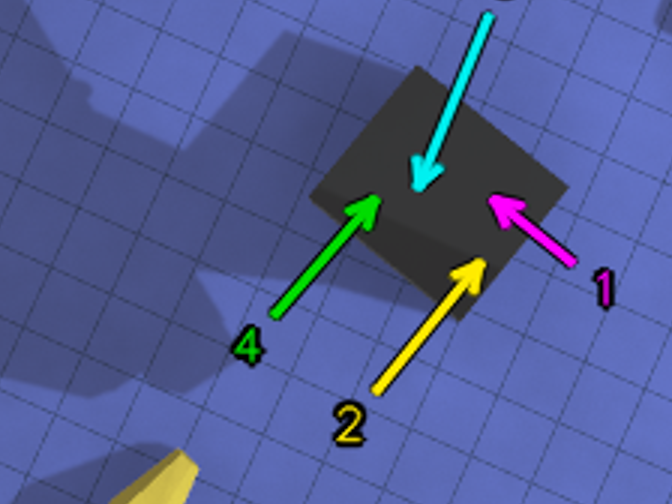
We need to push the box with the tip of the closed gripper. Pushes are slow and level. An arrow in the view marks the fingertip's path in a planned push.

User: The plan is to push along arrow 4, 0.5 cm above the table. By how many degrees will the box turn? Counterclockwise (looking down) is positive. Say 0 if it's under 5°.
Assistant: -21
